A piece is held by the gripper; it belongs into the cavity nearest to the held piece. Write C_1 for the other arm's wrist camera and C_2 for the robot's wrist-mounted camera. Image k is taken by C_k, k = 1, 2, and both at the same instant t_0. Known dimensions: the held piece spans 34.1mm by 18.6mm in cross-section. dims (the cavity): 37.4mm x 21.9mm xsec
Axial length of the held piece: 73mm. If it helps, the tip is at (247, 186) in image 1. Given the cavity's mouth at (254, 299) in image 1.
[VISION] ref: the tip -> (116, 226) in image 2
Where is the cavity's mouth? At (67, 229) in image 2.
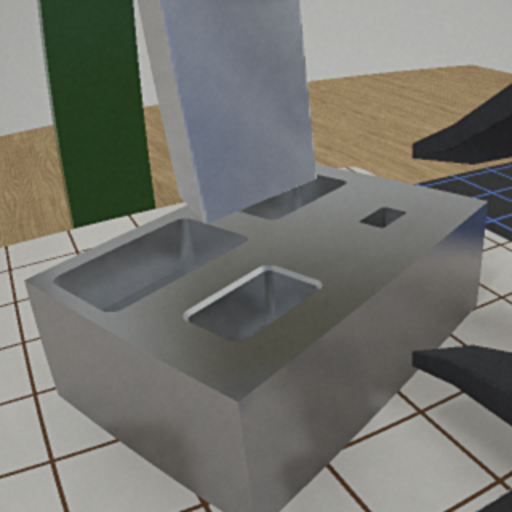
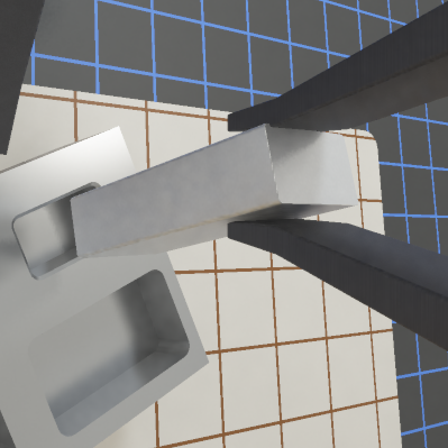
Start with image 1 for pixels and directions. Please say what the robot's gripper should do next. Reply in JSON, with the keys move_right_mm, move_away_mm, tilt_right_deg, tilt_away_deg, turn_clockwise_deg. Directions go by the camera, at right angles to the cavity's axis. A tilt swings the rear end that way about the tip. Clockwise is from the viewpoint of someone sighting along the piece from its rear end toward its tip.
{"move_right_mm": -0.6, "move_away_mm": -1.7, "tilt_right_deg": 5, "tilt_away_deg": 10, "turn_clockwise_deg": -21}
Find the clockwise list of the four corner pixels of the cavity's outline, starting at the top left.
(183, 315), (267, 265), (321, 283), (238, 341)
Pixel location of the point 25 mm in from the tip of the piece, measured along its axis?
(234, 102)
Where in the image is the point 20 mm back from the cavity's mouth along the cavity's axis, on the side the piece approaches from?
(249, 237)
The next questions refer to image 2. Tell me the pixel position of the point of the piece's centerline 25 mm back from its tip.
(171, 209)
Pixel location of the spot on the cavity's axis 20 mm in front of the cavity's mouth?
(96, 225)
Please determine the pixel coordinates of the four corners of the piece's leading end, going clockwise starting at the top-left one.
(69, 197), (150, 199), (158, 254), (77, 258)
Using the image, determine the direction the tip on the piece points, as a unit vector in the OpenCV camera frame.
[-0.65, 0.25, 0.72]
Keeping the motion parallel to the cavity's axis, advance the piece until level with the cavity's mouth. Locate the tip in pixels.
(64, 233)
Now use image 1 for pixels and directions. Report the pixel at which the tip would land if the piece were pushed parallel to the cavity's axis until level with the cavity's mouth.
(256, 296)
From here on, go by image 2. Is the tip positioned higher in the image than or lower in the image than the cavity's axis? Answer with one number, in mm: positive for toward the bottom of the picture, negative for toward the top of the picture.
+1.2
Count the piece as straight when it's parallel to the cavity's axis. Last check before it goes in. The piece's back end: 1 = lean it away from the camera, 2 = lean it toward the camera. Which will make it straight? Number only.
2
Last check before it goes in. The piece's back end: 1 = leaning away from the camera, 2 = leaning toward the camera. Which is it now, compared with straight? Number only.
1
